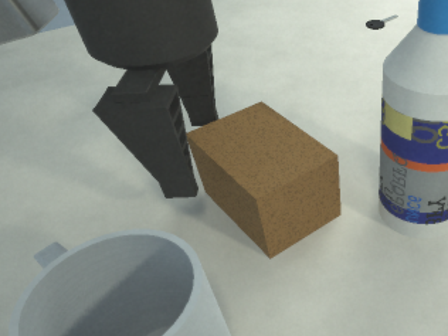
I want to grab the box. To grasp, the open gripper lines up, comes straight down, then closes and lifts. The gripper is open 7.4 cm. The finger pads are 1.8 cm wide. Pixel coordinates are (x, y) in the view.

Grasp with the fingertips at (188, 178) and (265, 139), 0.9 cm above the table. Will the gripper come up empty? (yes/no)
yes
